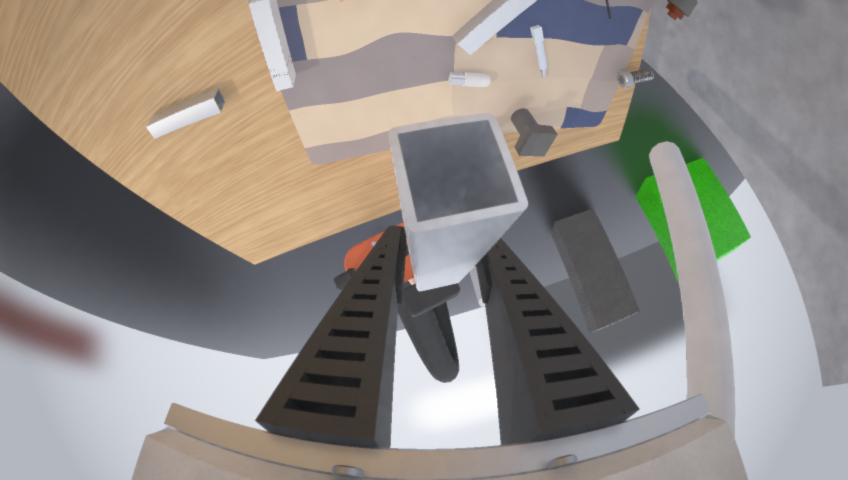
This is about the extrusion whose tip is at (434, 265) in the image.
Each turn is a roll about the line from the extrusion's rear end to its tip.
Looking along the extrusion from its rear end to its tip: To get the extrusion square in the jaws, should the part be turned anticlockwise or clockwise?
Clockwise
